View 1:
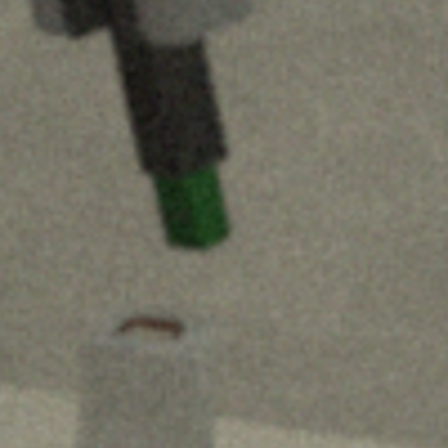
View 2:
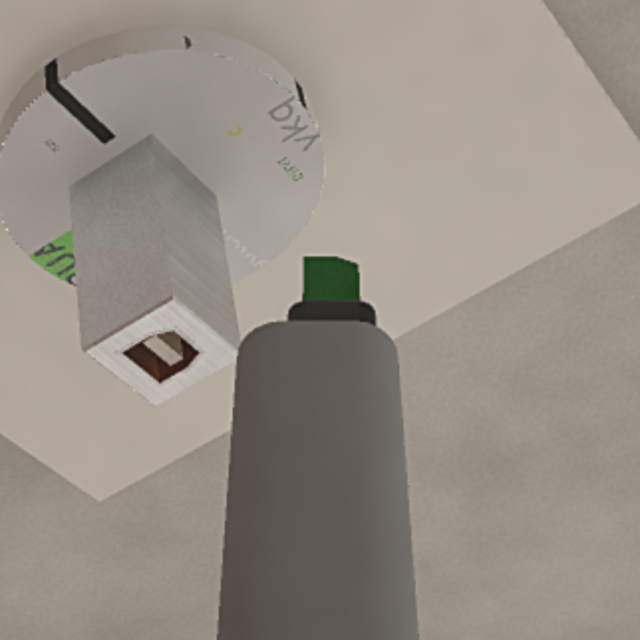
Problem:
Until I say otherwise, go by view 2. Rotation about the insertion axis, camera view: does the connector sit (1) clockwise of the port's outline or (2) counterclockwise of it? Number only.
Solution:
1
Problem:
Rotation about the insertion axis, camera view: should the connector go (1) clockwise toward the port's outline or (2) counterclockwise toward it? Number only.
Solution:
2
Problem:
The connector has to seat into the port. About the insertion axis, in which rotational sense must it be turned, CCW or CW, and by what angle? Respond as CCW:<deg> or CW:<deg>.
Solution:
CCW:34.1
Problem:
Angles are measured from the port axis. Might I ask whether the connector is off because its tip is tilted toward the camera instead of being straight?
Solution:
No
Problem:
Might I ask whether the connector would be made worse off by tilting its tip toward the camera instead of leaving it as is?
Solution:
No
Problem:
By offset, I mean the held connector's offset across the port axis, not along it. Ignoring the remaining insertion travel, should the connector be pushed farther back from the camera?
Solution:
Yes.
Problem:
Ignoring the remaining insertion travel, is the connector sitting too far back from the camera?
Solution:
No.
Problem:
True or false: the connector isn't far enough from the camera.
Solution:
True
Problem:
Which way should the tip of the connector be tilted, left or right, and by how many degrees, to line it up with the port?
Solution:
Left, 7.5 degrees
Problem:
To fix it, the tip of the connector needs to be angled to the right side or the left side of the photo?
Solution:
It needs to be angled to the left side.
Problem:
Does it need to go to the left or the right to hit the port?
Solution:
left
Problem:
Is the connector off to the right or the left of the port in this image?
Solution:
The right
